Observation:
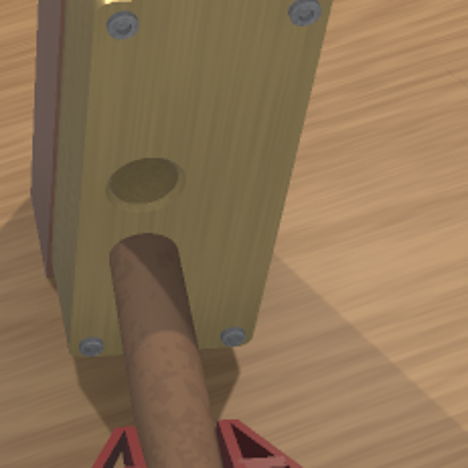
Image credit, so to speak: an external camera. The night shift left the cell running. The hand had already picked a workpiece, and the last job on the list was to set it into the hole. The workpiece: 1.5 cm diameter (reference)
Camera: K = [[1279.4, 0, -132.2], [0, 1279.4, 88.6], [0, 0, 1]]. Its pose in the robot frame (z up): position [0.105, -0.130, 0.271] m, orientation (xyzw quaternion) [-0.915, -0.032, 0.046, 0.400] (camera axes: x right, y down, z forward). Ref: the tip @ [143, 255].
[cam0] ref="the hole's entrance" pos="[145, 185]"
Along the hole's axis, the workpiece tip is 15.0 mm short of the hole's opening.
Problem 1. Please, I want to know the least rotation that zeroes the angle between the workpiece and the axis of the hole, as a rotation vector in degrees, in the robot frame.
[0, 0, 3]

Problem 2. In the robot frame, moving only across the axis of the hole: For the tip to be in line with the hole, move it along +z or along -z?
+z

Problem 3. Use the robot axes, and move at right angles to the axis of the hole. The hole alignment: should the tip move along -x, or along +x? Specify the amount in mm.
+x, 3.0 mm

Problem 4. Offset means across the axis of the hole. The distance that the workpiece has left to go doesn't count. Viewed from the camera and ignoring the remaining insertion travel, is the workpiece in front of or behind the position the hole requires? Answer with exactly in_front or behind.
behind

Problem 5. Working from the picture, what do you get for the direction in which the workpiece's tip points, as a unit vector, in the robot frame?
[-0.08, 1.00, 0.01]

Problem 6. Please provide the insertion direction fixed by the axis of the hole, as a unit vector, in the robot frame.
[-0.14, 0.99, 0.00]

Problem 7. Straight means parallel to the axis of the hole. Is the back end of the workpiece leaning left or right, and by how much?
Left, 3°

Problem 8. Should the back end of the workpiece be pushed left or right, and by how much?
Right, 3°
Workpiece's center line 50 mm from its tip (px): [181, 461]
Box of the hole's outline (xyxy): [111, 162, 179, 208]
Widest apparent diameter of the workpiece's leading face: 70 px
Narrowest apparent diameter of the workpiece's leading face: 43 px
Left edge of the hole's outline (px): [112, 194]
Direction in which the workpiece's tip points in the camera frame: [0.02, -0.68, 0.73]
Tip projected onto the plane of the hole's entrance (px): [130, 204]
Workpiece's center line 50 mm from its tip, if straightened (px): [197, 459]
